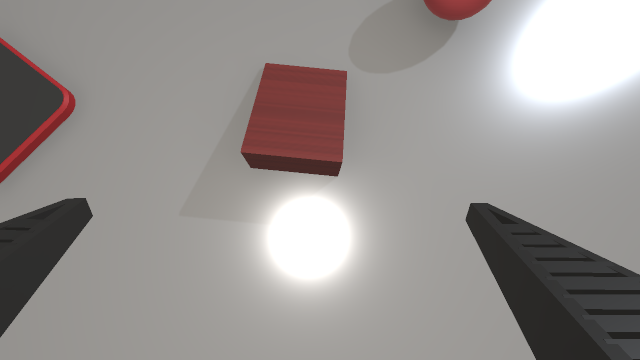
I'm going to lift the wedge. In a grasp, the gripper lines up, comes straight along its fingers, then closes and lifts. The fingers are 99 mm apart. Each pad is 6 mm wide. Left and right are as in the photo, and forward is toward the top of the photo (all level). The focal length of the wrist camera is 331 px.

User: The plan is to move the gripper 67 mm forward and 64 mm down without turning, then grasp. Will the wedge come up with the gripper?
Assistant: No.
